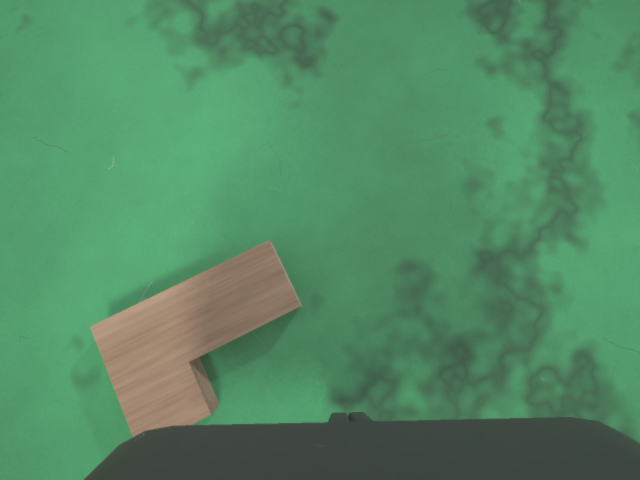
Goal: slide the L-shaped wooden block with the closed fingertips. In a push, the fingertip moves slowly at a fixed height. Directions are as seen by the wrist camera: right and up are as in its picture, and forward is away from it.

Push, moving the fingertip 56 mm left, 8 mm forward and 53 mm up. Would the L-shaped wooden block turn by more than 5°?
Yes

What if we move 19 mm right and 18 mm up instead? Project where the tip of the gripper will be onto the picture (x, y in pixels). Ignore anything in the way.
(397, 369)
